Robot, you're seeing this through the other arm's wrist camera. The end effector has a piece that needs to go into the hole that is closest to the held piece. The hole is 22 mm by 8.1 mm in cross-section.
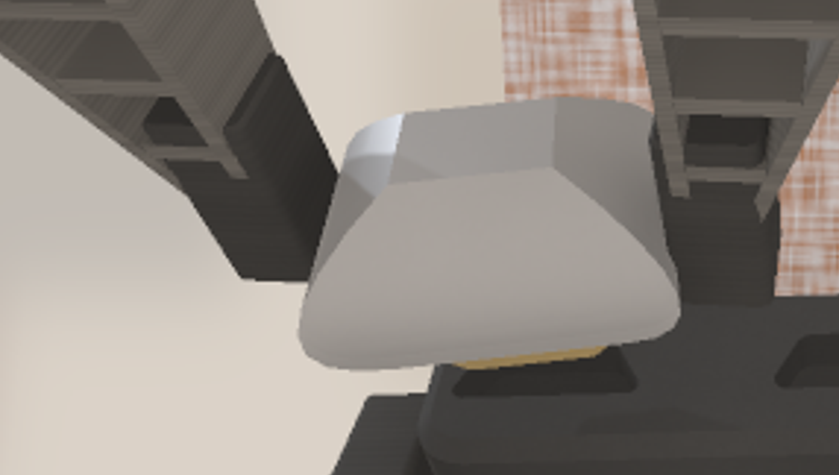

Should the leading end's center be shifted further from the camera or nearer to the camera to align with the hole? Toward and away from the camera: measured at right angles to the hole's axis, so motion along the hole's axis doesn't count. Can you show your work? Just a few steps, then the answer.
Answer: Leading end at (533, 347), hole at (548, 368)
Gap along the axis ≈ 5.8 mm
Pushed straight in, it lands at (542, 379)
Its miss has a component of 9.5 px nearer to the camera
Scale that way ≈ 6.39 px/mm
Offset = 9.5 / 6.39 = 1.5 mm
So: Further

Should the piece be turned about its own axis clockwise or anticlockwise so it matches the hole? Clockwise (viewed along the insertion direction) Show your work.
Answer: Across its leading end, its midline runs from (471, 354) to (596, 340)
Matched to the hole, that would run from (472, 349) to (595, 345)
So it's rolled about 6° anticlockwise
So: Clockwise
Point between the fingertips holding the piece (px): (509, 254)
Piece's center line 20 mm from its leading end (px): (497, 219)
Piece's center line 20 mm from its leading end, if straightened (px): (497, 219)
